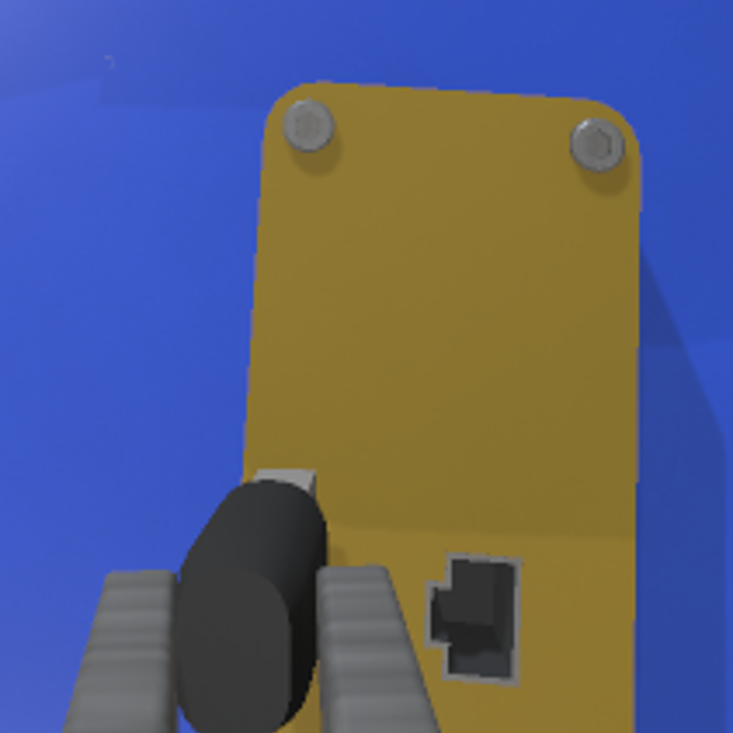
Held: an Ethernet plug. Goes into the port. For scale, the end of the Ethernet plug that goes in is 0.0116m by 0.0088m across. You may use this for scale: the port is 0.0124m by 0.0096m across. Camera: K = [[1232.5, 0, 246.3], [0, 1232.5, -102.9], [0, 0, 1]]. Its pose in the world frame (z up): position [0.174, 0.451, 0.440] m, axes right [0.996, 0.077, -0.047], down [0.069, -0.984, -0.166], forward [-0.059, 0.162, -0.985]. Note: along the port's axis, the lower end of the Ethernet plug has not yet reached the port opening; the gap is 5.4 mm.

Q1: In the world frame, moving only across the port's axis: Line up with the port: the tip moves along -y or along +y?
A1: -y
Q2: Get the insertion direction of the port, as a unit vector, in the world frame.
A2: [0.00, 0.00, -1.00]
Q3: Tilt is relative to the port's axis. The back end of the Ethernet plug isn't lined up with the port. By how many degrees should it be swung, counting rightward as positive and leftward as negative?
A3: +5°
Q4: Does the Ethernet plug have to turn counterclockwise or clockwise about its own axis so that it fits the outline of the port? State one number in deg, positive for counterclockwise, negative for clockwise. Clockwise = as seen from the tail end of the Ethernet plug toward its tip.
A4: -5
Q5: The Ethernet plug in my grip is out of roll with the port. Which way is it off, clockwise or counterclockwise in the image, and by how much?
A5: Counterclockwise, by 5°.
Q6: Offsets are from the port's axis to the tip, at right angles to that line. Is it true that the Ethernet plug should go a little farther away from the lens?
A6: Yes
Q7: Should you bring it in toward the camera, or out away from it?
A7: Out away from it
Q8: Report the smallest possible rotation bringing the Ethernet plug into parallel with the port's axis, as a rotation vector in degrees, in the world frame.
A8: [2, 6, 0]
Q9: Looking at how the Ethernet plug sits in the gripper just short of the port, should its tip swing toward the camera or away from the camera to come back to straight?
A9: Its tip should swing 4° toward the camera.
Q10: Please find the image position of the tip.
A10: [288, 523]
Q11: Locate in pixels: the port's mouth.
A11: [481, 618]
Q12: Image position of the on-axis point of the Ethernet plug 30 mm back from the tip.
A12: [249, 615]
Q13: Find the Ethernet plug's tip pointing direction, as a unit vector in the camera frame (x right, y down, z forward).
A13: [0.15, 0.21, 0.96]
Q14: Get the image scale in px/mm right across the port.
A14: 8.6
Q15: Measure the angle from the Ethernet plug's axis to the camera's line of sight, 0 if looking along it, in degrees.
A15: 16°
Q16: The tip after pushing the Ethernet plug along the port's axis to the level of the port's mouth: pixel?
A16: [289, 508]
